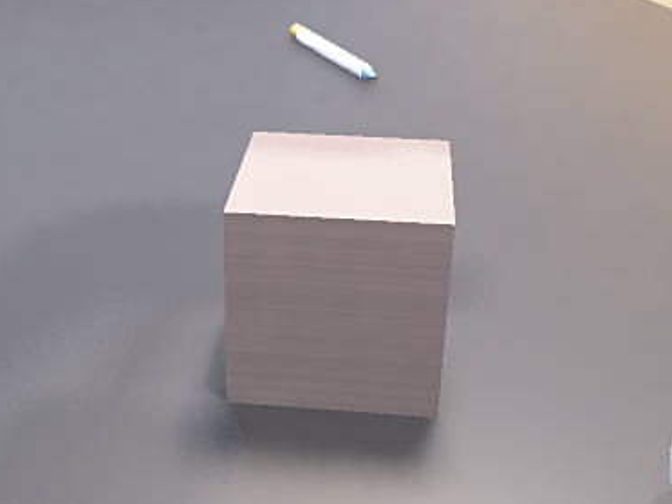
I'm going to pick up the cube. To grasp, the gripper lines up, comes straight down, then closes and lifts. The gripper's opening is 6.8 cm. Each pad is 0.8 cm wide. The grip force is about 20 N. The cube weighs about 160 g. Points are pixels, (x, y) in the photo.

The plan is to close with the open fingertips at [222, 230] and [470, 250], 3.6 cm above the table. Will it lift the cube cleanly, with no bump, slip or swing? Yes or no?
Yes
